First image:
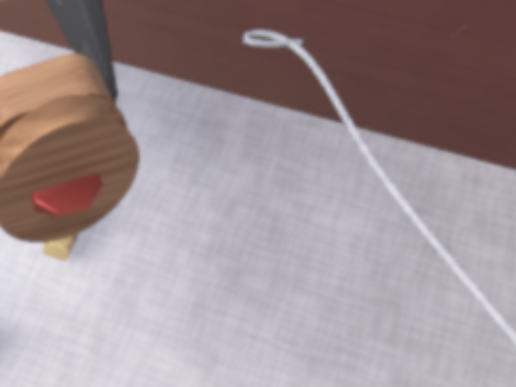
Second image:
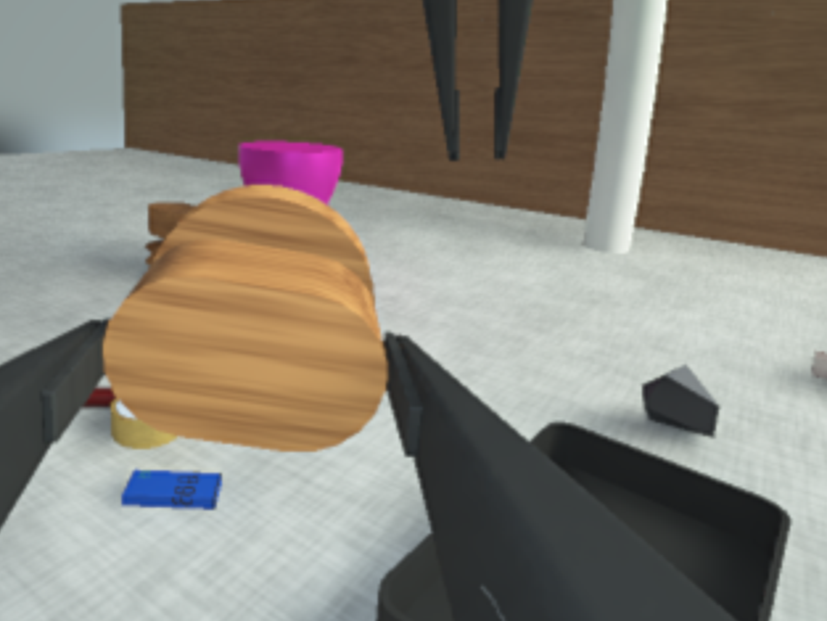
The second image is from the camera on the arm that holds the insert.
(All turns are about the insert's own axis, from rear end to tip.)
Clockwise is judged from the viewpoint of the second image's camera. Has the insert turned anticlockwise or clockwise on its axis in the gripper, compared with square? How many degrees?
6° clockwise
